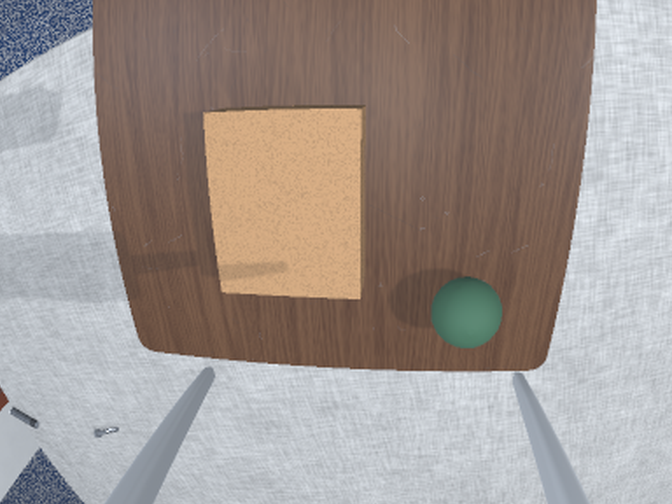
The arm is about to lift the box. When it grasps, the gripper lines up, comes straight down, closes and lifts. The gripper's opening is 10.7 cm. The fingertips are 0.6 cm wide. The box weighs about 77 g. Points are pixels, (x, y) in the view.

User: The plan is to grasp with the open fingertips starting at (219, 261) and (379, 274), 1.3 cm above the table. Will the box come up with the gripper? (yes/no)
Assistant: yes
